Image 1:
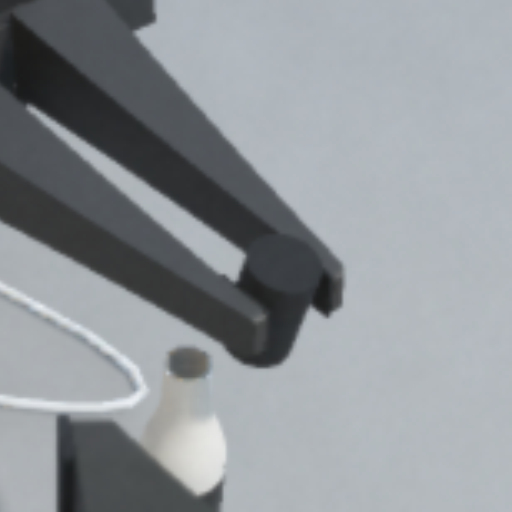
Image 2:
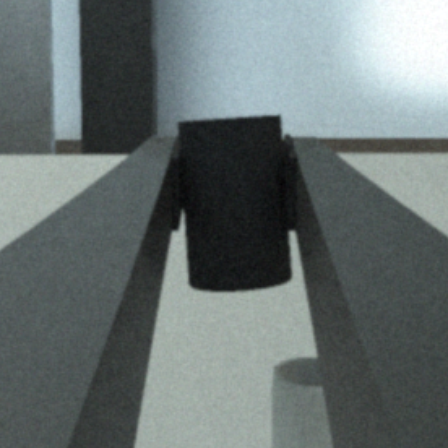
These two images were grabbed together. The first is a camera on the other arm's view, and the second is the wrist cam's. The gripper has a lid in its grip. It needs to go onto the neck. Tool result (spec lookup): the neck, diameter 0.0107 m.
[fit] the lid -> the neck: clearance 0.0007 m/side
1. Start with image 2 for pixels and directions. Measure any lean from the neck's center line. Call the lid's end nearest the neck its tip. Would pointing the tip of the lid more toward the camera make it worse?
Yes
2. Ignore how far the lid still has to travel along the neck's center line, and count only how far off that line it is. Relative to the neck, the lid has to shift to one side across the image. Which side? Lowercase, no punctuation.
right
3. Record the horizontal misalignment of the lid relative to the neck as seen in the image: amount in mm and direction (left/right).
10 mm left
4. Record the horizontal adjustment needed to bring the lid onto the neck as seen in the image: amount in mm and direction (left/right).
10 mm right
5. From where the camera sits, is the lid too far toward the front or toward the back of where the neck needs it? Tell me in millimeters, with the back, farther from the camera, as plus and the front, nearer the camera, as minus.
+9 mm
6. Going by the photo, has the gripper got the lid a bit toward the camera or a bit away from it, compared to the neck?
A bit away from the camera, 9 mm.
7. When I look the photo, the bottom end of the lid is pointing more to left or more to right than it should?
right
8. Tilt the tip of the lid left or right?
Left
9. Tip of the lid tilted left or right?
Right
